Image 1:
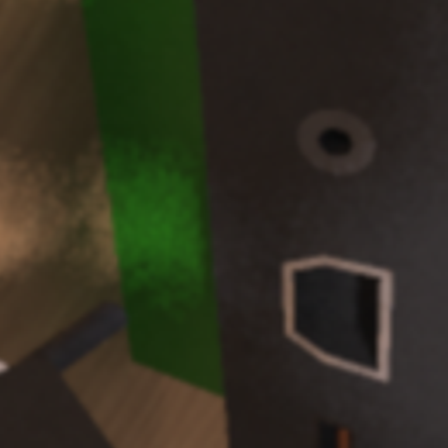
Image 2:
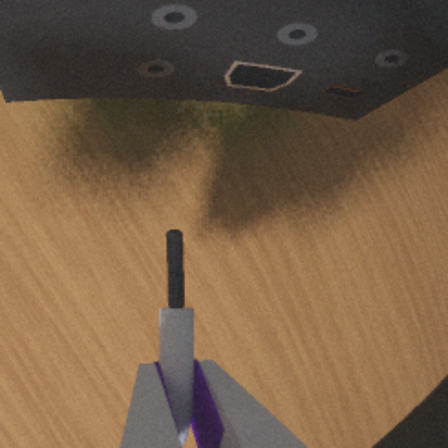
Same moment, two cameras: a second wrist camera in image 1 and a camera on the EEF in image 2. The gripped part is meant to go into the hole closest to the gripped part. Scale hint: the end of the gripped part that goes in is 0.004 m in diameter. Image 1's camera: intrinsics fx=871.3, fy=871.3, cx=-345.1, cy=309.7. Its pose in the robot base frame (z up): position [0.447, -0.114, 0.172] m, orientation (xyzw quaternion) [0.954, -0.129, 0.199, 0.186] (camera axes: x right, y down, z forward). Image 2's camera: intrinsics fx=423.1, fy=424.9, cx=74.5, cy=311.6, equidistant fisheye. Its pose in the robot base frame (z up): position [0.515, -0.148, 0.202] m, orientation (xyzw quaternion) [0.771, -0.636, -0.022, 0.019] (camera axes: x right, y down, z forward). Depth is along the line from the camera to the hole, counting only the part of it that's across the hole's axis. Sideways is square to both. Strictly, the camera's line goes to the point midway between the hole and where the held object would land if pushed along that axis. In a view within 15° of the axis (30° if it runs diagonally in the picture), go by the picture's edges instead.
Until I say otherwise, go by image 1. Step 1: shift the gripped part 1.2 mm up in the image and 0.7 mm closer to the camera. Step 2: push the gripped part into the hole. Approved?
Yes. It's already straight, so go ahead.
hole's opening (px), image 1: (335, 142)
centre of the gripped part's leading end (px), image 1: (116, 312)
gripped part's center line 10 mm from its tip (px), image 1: (56, 354)
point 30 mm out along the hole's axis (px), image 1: (179, 253)
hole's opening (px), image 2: (156, 68)
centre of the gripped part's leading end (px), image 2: (174, 230)
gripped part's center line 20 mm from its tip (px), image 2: (176, 317)
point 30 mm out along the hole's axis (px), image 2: (165, 180)
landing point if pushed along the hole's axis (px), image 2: (161, 68)
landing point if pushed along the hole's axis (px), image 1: (338, 151)
